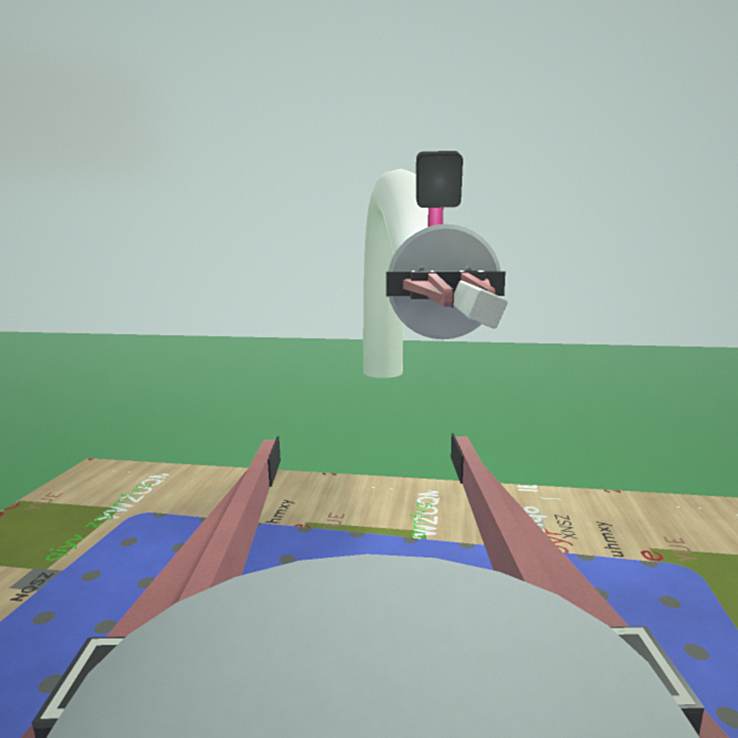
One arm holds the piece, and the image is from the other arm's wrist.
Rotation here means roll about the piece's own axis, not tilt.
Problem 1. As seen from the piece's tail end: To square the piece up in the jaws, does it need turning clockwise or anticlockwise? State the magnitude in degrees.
22.0 degrees clockwise
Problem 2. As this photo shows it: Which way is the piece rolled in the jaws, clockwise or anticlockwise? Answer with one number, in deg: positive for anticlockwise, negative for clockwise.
-22.0
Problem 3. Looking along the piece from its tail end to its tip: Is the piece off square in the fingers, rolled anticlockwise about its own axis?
Yes
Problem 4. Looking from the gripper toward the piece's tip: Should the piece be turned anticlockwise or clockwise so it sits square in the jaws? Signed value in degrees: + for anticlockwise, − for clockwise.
-22.0
